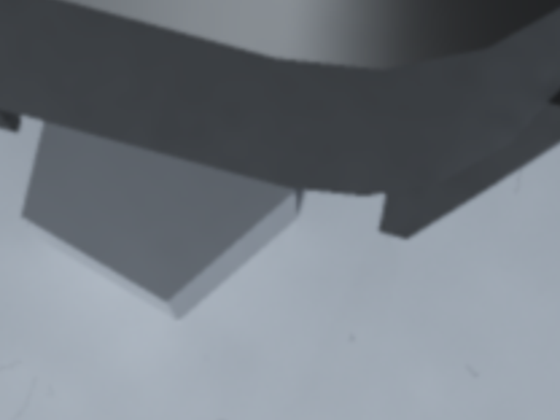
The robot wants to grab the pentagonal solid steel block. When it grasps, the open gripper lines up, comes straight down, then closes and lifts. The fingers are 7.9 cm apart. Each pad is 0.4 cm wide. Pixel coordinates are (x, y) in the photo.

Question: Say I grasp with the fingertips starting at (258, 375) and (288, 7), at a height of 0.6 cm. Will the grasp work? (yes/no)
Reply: no
